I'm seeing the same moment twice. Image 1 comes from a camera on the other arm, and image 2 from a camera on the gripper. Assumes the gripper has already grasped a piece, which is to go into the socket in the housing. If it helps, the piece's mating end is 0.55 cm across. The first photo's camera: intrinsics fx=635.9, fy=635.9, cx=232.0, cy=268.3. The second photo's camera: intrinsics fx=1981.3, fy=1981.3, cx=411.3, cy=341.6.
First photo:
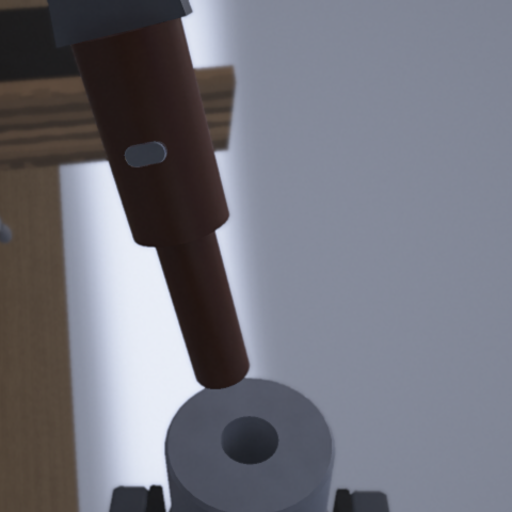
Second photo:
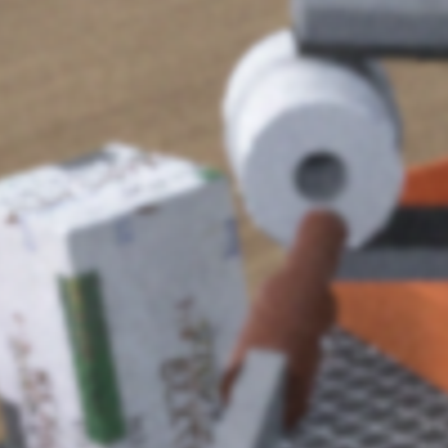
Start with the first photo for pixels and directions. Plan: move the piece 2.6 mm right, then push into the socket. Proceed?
Not yet. Swing the piece's rear end 12° right and 13° toward the camera, pivoting on its tip. Then make that move, and push it straight in.
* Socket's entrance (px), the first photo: [249, 439]
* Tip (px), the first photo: [223, 372]
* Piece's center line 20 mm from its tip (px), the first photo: [168, 178]
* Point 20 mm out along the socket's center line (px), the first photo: [251, 298]
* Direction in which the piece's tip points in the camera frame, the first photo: [0.22, 0.88, 0.42]
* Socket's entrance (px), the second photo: [321, 177]
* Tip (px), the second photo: [324, 228]
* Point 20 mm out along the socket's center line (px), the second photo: [329, 232]
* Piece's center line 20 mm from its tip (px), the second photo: [289, 328]
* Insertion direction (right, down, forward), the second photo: [-0.08, -0.35, 0.93]
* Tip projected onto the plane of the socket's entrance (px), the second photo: [320, 200]
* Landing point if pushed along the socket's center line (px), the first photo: [225, 439]
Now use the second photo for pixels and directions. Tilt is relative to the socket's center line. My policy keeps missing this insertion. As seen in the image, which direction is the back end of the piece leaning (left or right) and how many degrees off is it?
Left, 14 degrees
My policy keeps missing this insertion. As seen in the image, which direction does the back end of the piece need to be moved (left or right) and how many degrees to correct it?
Right, 14 degrees
